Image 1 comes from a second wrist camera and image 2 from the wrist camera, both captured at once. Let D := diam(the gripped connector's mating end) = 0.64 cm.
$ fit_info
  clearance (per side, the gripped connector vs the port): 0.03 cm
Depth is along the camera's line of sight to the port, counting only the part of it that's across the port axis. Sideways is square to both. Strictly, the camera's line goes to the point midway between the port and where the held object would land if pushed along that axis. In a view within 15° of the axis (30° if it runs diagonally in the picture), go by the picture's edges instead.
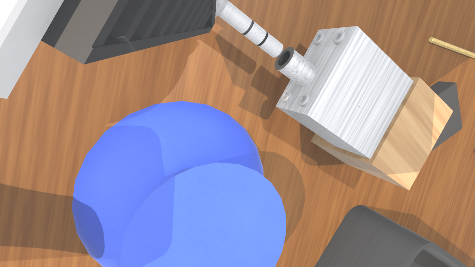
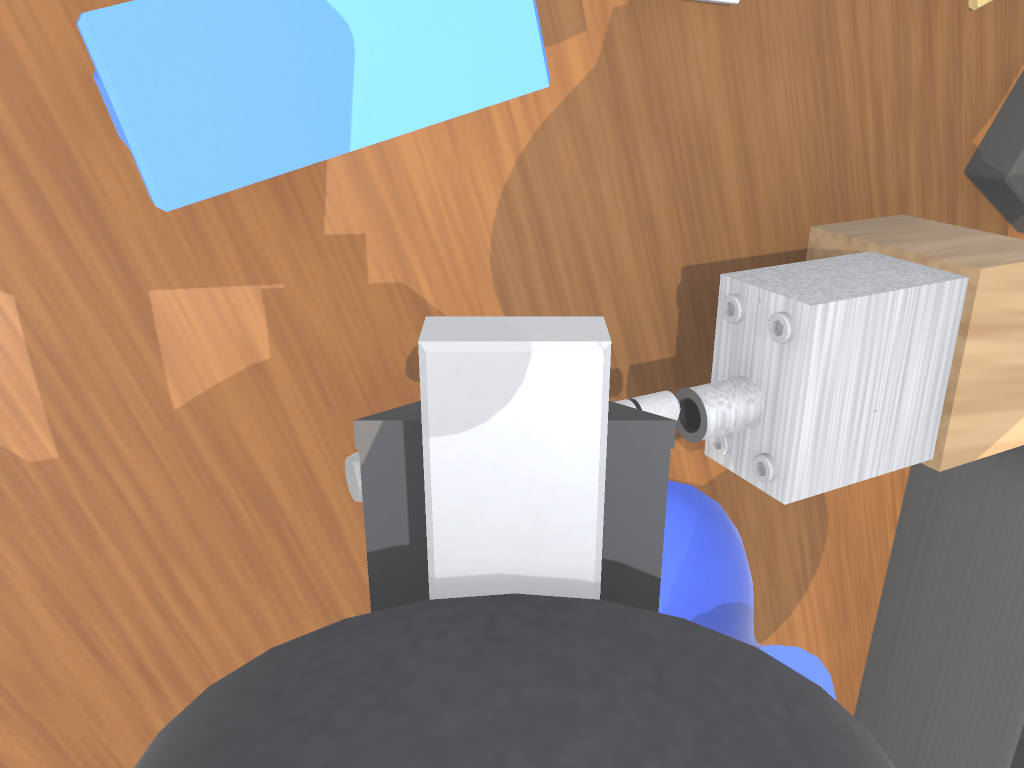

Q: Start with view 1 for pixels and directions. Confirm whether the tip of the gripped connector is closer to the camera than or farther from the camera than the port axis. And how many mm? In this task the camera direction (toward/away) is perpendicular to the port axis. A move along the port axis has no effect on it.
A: Farther, 2.6 mm
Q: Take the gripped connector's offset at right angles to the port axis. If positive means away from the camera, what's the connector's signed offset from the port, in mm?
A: +2.6 mm
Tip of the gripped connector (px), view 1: [279, 52]
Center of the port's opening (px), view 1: [284, 58]
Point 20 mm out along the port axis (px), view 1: [246, 29]
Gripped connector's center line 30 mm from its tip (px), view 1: [220, 5]
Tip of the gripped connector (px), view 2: [673, 406]
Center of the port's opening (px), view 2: [689, 415]
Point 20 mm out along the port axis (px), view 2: [600, 436]
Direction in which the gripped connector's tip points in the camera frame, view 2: [0.89, -0.17, 0.43]
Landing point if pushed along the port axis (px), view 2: [682, 403]
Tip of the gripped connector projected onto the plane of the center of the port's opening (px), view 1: [283, 55]
